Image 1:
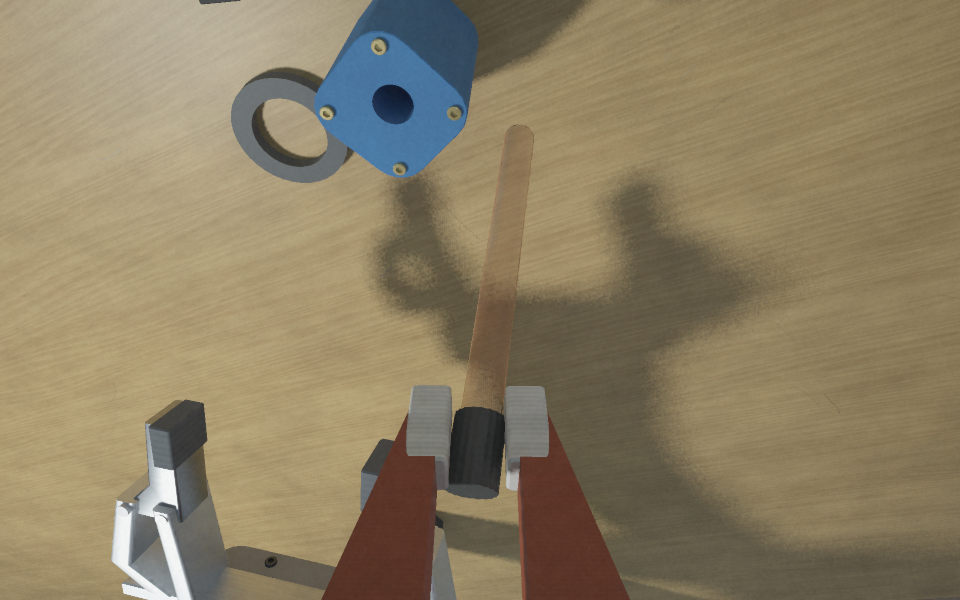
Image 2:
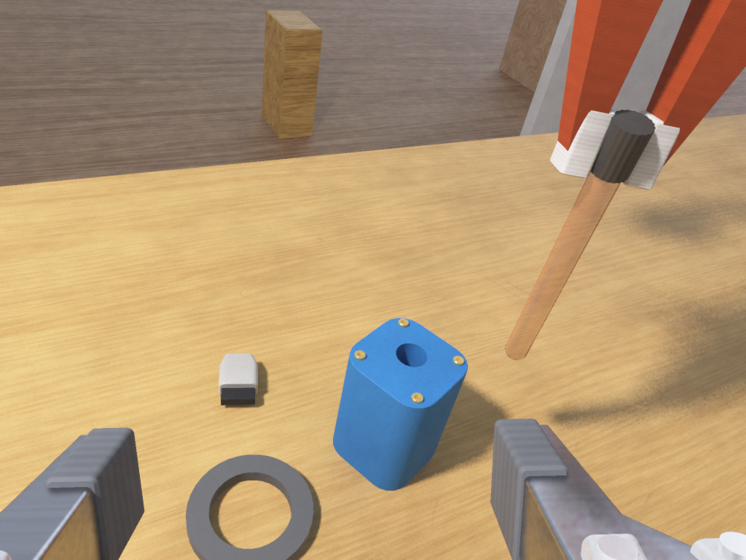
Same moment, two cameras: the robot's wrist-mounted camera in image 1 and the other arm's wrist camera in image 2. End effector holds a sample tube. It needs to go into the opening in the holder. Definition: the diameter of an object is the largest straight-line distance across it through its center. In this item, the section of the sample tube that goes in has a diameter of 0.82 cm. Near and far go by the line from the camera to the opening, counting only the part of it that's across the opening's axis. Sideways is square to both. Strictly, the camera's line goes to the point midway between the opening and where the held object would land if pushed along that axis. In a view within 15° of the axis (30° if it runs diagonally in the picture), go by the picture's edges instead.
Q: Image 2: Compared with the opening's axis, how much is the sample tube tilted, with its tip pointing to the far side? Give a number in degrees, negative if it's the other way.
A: 11
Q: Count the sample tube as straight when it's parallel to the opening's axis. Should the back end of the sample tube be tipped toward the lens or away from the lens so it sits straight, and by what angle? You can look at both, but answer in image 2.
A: Away from the lens, 11°
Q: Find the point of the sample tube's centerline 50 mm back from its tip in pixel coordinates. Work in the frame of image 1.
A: (499, 279)
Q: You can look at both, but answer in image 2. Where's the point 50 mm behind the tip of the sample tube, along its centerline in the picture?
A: (562, 259)
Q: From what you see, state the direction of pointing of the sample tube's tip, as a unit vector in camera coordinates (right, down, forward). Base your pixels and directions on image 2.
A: [-0.08, 0.63, 0.77]
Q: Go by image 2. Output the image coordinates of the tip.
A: (515, 351)
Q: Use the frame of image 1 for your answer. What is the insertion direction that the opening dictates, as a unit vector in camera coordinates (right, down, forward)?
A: [0.05, -0.72, 0.69]
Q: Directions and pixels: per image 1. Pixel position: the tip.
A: (519, 135)
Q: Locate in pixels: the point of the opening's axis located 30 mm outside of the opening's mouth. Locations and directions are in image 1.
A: (373, 161)
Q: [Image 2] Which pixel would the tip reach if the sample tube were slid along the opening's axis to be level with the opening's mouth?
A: (507, 368)
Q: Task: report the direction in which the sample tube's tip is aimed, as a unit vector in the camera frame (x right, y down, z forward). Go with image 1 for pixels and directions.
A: [0.13, -0.83, 0.55]
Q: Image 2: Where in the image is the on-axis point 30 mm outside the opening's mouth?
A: (429, 294)
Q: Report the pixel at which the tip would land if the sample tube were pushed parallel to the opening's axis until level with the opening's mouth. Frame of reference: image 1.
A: (520, 119)
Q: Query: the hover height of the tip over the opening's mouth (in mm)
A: 9.2 mm
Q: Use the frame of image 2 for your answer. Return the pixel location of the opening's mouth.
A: (411, 354)
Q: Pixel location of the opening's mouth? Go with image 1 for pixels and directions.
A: (393, 104)
